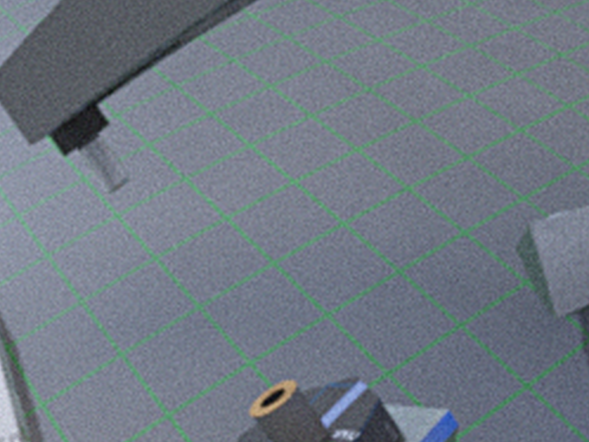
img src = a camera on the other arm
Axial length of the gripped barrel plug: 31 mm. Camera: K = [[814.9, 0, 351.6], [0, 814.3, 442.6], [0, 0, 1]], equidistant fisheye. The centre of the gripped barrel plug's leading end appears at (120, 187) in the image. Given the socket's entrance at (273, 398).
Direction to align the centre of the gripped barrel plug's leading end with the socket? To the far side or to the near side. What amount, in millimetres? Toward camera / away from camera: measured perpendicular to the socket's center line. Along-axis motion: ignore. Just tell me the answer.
near side, 0.1 mm

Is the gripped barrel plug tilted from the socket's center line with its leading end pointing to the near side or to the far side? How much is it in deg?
0.0°
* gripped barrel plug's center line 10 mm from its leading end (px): (90, 144)
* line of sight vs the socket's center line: 70.1°
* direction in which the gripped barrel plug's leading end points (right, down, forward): [0.51, 0.74, 0.43]
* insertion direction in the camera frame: [0.51, 0.74, 0.43]
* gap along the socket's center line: 52.1 mm
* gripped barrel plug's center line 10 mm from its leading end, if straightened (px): (90, 144)
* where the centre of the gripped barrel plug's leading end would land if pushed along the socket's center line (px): (271, 398)
